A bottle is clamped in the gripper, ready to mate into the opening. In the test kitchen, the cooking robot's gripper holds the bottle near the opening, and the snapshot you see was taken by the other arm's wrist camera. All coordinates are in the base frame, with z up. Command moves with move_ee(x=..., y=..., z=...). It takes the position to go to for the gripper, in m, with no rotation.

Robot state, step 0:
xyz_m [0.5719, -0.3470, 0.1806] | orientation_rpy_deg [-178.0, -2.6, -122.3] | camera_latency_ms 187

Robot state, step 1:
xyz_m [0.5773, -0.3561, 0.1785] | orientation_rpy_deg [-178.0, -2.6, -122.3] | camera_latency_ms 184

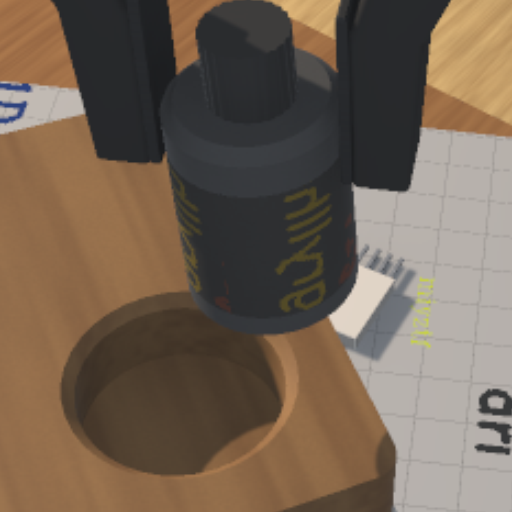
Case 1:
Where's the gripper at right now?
[0.5773, -0.3561, 0.1785]

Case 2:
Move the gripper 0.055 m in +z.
move_ee(x=0.5773, y=-0.3561, z=0.2335)

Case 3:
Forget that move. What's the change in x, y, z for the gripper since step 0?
[0.0054, -0.0091, -0.0021]
